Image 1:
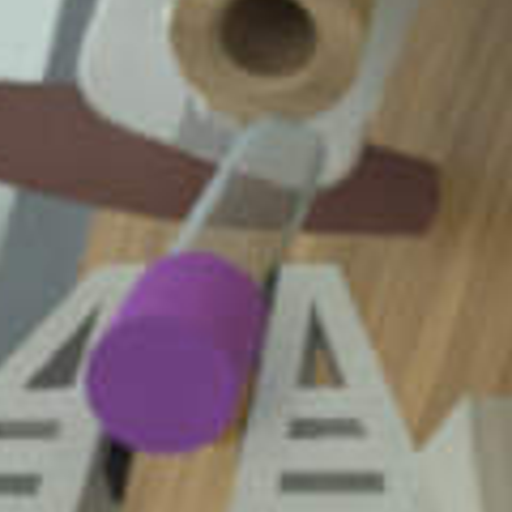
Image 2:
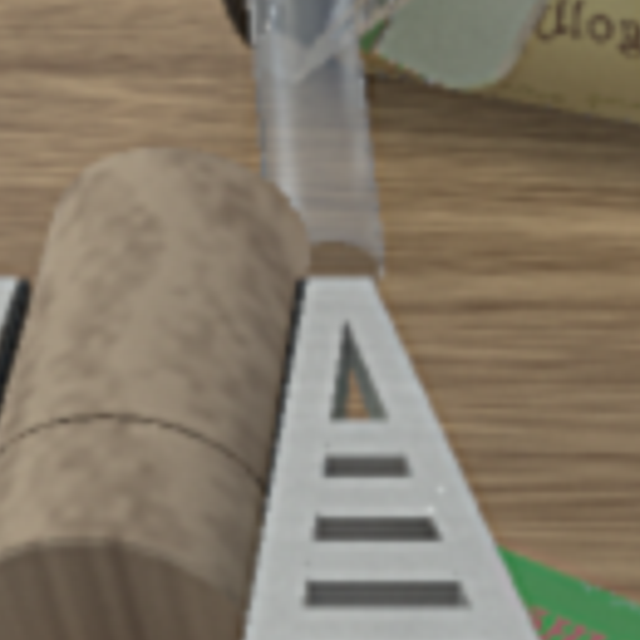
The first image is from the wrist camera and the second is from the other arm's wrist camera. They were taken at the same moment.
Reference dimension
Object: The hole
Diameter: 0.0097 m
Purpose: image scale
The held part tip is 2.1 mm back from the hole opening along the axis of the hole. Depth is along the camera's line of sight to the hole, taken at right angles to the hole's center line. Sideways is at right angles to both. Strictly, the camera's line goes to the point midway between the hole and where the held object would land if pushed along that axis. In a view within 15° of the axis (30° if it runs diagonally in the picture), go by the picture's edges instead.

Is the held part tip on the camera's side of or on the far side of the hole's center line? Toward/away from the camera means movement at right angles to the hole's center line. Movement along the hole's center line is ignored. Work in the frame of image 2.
far side

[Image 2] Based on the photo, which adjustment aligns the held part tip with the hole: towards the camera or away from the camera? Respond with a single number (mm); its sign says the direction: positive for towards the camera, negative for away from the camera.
3.1

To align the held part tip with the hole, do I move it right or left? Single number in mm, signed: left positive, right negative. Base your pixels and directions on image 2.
11.2

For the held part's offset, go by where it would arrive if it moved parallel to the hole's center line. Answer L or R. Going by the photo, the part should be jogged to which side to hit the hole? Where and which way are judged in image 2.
L

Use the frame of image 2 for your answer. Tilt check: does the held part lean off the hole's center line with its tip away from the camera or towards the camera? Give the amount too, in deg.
away, 3°

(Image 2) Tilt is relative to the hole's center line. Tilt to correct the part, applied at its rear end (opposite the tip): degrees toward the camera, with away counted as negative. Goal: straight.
-3°

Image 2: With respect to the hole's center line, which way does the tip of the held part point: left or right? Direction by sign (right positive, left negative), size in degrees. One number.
9

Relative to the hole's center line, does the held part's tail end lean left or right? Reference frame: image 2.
left
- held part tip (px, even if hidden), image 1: [282, 153]
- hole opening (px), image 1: [267, 39]
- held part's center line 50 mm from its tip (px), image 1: [178, 352]
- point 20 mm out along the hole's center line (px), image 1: [235, 129]
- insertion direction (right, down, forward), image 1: [-0.02, -0.51, 0.86]
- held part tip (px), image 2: [327, 277]
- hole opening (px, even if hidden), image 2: [182, 243]
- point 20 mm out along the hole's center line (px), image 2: [216, 76]
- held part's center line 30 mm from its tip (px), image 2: [303, 20]
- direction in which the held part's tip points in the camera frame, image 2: [0.15, 0.75, -0.64]
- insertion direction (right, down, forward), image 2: [0.00, 0.71, -0.71]
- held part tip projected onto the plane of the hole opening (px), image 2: [325, 295]
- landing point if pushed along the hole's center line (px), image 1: [285, 144]

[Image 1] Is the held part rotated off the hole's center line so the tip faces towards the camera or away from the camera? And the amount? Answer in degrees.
away, 9°

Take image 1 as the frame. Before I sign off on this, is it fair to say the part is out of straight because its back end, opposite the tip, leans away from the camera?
No

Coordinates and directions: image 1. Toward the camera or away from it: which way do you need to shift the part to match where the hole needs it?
Toward

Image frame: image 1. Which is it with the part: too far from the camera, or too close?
Too far from the camera, 10.6 mm.
